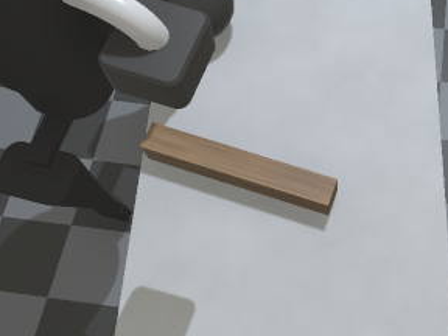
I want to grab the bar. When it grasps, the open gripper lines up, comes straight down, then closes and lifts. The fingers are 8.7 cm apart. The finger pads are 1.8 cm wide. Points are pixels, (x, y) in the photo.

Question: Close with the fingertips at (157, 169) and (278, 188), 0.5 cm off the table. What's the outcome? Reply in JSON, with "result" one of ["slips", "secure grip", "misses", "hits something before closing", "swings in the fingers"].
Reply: {"result": "hits something before closing"}
